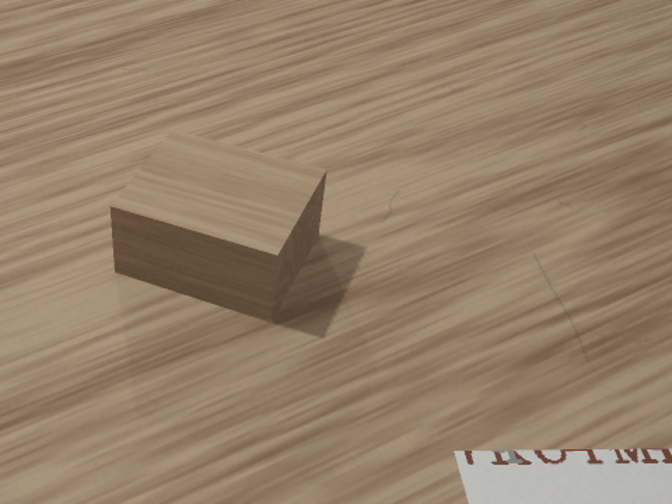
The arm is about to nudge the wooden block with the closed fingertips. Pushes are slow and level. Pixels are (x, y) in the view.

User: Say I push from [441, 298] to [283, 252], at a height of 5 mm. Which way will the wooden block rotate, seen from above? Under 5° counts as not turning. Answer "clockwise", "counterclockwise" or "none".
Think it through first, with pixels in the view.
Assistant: In the view, it goes mostly left.
The center of mass is at [219, 221]. Projected to the push's height, it's at [219, 233].
The push's line passes through the center of mass.
Pushing left, through the center of mass, slides it with almost no turn.
Answer: none
